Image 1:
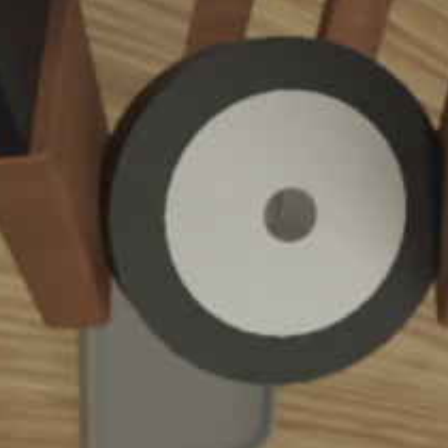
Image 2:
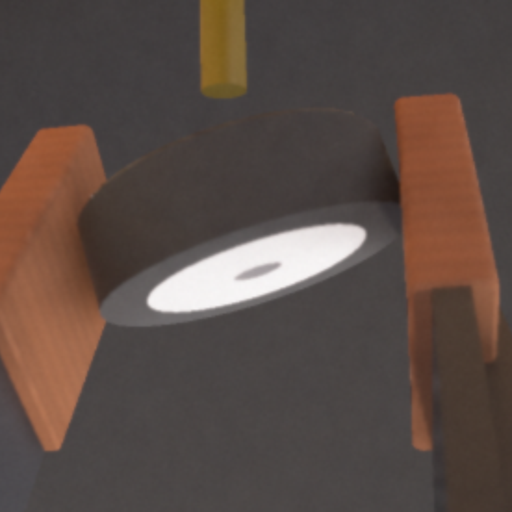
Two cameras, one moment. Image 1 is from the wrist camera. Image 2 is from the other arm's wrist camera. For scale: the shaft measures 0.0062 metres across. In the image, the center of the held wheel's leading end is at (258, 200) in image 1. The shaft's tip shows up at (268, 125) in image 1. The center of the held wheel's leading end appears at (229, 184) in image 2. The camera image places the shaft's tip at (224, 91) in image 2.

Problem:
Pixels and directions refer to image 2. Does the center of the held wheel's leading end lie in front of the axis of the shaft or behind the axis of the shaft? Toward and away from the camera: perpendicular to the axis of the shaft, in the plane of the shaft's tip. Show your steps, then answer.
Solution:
Leading end at (229, 184), shaft at (224, 91)
Gap along the axis ≈ 10.9 mm
Pushed straight on, it lands at (228, 112)
Its miss has a component of 21.1 px away from the viewer
Scale that way ≈ 2.29 px/mm
Offset = 21.1 / 2.29 = 9.2 mm
Answer: behind

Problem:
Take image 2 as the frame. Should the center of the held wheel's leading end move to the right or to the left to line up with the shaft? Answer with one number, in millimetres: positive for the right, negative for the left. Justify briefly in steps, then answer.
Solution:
Leading end at (229, 184), shaft at (224, 91)
Gap along the axis ≈ 10.9 mm
Pushed straight on, it lands at (228, 112)
Its miss has a component of 3.7 px to the right
Scale that way ≈ 7.11 px/mm
Offset = 3.7 / 7.11 = 0.5 mm
Answer: -0.5

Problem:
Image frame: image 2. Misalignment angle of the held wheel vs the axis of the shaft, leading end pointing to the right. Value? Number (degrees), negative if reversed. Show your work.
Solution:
Leading end at (229, 184)
10 mm back along its center line: (250, 249)
If it were straight, that would be at (231, 254)
The difference has a component of 19.6 px to the right
At about 7.17 px/mm, that's 19.6 / 7.17 = 2.7 mm
Its back end leans asin(2.7 / 10) = 16° that way, so its leading end points to the left
Answer: -16

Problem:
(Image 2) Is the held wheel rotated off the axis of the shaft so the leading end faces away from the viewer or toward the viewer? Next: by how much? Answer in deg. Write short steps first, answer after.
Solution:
If it were straight, the held wheel would be seen about 77° from end-on
It's seen about 71° from end-on
Its back end leans 77 - 71 = 6° toward the viewer, so its leading end points away from the viewer
Answer: away, 6°

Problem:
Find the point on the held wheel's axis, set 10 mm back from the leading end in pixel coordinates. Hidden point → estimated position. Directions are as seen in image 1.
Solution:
(281, 211)

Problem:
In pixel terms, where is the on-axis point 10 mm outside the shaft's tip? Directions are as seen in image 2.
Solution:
(225, 162)

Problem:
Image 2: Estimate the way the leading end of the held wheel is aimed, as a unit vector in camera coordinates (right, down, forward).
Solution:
[-0.28, -0.89, 0.35]

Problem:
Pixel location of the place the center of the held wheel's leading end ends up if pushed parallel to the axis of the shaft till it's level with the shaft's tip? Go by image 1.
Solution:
(258, 185)

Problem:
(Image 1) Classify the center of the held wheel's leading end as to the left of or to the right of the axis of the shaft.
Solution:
left
